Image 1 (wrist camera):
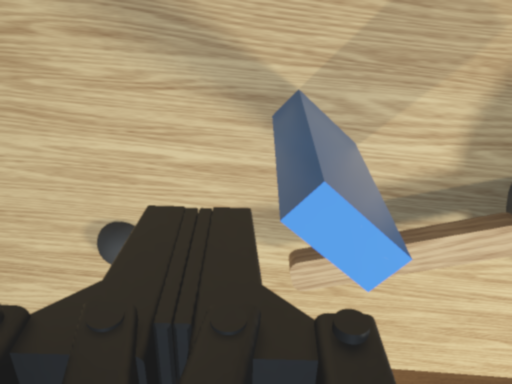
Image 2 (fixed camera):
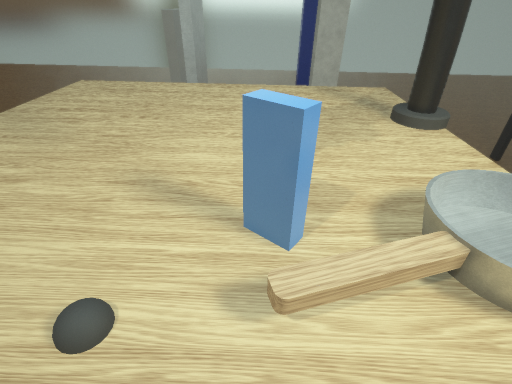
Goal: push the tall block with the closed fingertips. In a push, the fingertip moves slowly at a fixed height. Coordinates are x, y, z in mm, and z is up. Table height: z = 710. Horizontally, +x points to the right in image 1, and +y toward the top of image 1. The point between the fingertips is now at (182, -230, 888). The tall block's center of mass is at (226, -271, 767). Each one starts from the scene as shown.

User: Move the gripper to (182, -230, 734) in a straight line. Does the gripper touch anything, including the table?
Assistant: Yes

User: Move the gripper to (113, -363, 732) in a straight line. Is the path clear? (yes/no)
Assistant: yes

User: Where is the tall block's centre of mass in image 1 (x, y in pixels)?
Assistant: (327, 172)

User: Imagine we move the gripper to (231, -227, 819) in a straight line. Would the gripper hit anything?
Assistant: No.
